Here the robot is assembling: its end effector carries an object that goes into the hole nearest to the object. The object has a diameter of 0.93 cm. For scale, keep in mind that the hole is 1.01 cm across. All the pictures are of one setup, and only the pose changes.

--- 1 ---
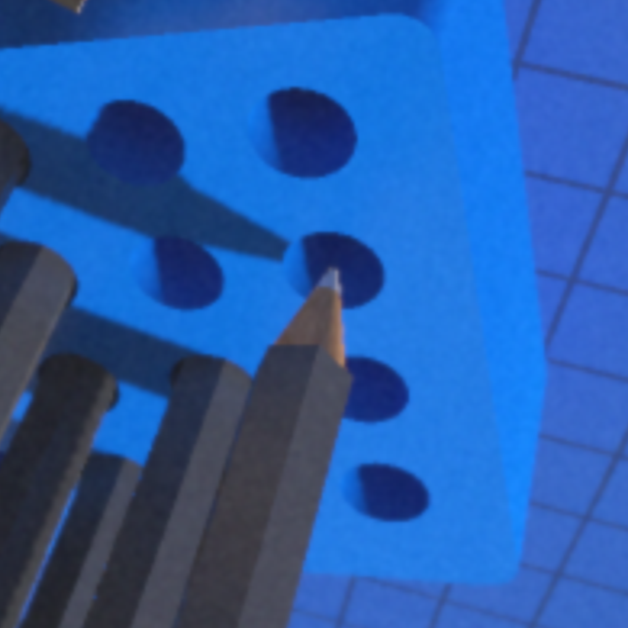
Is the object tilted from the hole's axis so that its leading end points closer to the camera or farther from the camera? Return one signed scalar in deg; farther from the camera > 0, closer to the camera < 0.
0

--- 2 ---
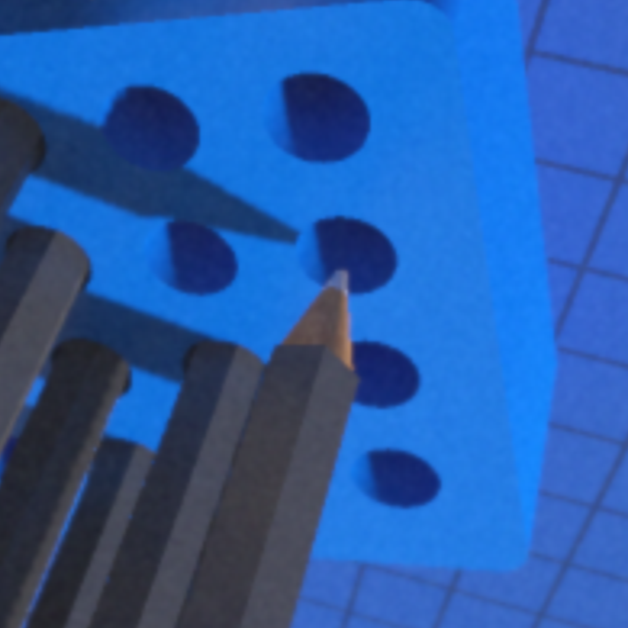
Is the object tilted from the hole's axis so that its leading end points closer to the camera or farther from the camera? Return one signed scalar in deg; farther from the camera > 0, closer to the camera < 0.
0

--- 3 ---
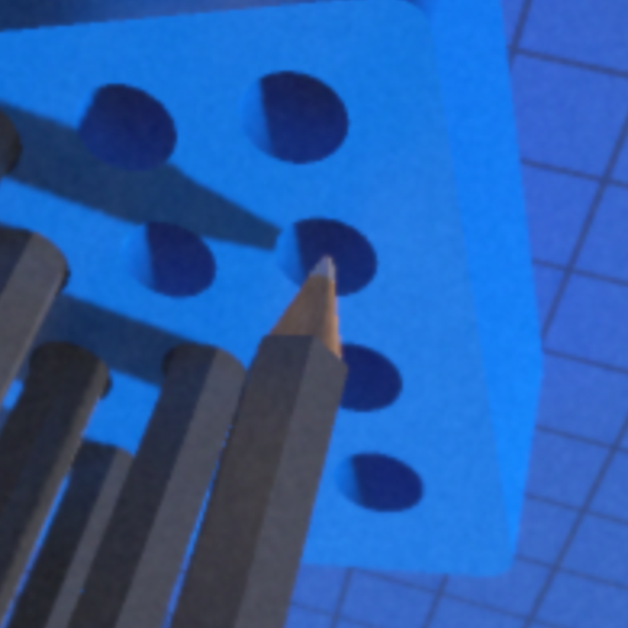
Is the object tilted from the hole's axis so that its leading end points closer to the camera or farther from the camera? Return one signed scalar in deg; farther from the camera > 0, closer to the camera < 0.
-1

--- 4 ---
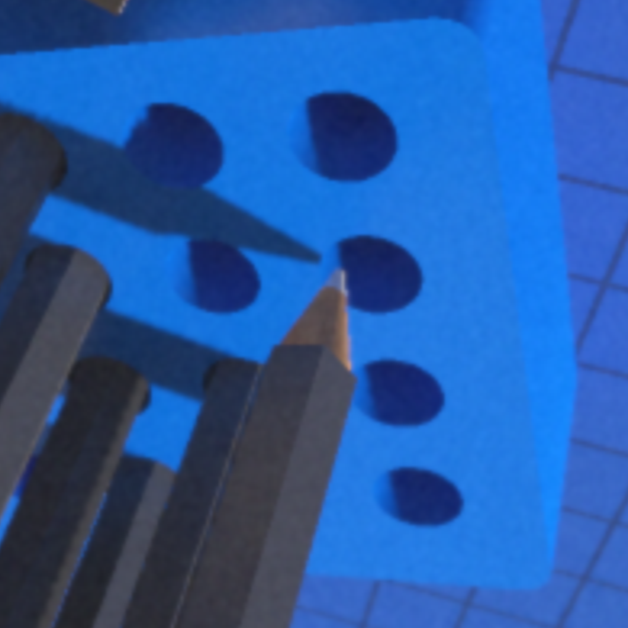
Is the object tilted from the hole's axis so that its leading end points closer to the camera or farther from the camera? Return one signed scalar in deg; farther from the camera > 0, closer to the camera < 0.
0

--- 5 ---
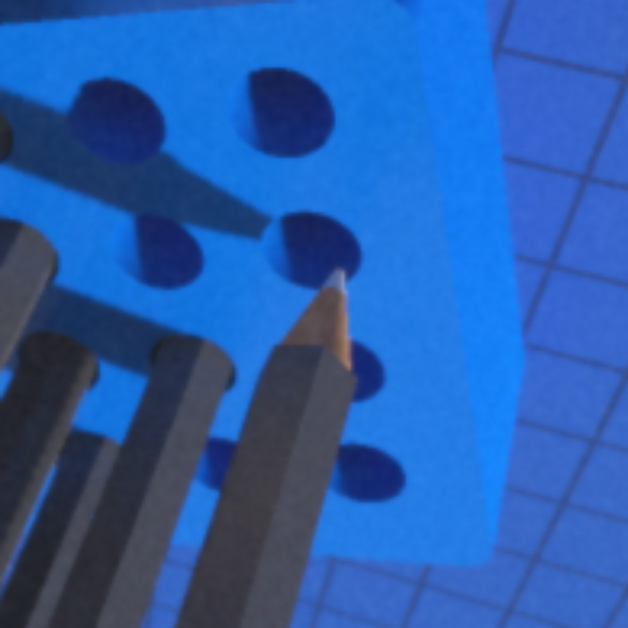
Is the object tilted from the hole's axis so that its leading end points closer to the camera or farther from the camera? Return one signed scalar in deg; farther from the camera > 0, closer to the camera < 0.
0

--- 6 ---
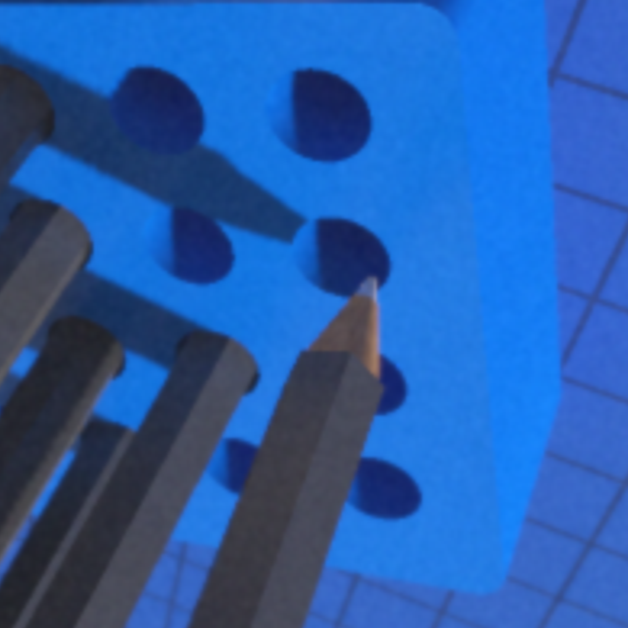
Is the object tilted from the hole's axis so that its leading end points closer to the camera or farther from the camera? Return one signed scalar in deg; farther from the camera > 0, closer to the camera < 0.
0
